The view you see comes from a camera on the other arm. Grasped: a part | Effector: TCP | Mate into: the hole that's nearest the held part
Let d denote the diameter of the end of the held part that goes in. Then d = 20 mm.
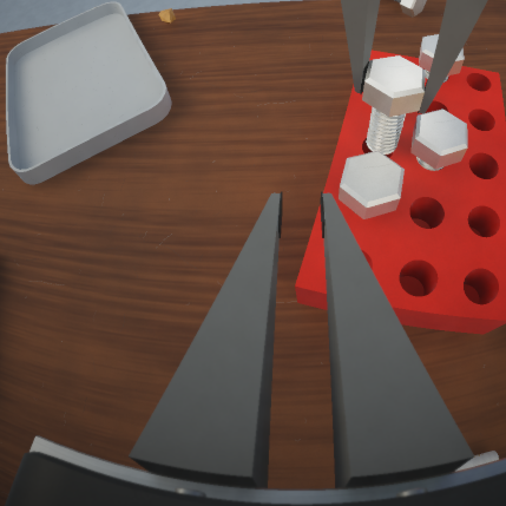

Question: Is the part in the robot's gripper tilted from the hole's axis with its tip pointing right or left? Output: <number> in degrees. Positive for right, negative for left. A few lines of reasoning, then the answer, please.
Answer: Tip at [381, 143]
50 mm back along its center line: [394, 82]
If it were straight, that would be at [393, 85]
The difference has a component of 0.7 px right
At about 1.87 px/mm, that's 0.7 / 1.87 = 0.4 mm
Its rear end leans asin(0.4 / 50) = 0° that way
Answer: 0
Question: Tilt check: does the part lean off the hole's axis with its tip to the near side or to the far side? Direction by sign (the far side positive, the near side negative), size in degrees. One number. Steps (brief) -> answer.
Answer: If it were straight, the part would be seen about 38° from end-on
It's seen about 42° from end-on
Its rear end leans 42 - 38 = 4° to the far side, so its tip points to the near side
Answer: -4
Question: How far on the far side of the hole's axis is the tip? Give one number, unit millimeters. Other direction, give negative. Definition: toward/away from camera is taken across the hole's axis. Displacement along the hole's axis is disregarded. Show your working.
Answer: Tip at [381, 143], hole at [378, 147]
Gap along the axis ≈ 3.8 mm
Pushed straight in, it lands at [381, 147]
Its miss has a component of 0.8 px to the far side
Scale that way ≈ 1.26 px/mm
Offset = 0.8 / 1.26 = 0.6 mm
Answer: +0.6
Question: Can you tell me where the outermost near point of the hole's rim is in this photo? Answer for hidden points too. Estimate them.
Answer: [375, 160]
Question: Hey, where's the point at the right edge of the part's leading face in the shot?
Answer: [395, 146]
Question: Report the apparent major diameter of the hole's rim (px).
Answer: 33
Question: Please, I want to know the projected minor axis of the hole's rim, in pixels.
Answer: 26
